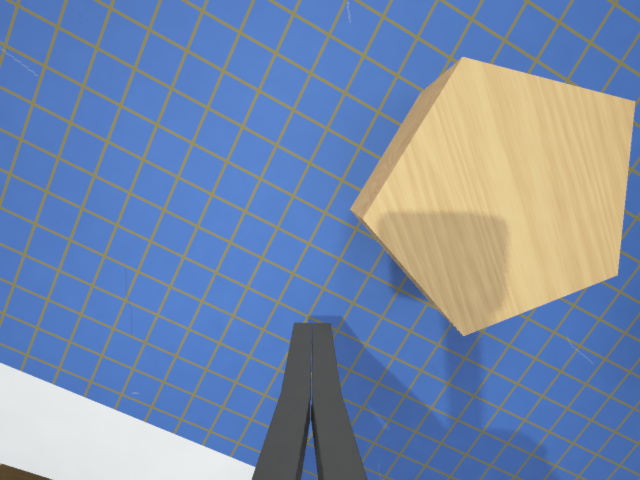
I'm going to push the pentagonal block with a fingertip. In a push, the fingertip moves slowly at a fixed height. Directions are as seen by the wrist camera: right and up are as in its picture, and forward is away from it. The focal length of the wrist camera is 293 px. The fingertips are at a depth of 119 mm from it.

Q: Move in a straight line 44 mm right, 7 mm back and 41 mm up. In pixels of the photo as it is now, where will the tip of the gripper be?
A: (427, 235)

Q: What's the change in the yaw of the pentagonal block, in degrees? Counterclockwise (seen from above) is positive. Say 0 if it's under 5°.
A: 0

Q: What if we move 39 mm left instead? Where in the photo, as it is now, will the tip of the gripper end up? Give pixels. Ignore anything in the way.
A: (216, 336)

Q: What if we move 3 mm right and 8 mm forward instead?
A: (319, 330)

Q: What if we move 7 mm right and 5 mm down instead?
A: (329, 349)

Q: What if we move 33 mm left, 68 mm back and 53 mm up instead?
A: (109, 160)

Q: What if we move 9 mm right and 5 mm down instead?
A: (333, 349)
